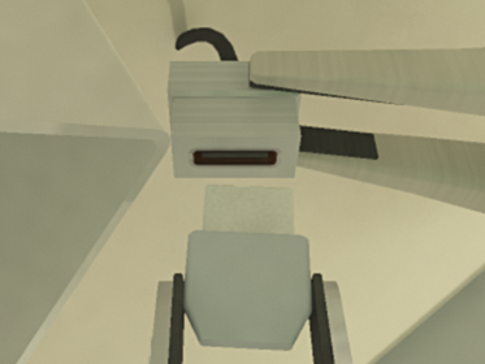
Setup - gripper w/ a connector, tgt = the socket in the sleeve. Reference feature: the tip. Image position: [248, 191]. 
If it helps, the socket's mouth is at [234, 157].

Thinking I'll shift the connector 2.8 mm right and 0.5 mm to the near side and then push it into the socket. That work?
Not yet. That move goes the wrong way. Swing the connector's back end 3° right and 10° to the near side, pivoting on its tip. Move the connector 2.8 mm left and 0.5 mm to the near side. Then push it straight in.
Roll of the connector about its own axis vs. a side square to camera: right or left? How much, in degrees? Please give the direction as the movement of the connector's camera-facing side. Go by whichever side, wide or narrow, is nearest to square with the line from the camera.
2° right
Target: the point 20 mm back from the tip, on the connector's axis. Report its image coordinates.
[247, 286]
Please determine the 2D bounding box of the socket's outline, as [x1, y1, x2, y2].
[192, 149, 277, 165]
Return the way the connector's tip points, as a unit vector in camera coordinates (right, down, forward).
[0.05, -0.79, 0.61]
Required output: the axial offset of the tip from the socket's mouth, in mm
8.8
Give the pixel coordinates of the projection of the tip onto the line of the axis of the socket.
[235, 190]
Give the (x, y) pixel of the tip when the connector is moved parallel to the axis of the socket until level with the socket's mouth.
[247, 158]
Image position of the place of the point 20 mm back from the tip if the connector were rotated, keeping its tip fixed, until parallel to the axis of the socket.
[252, 279]
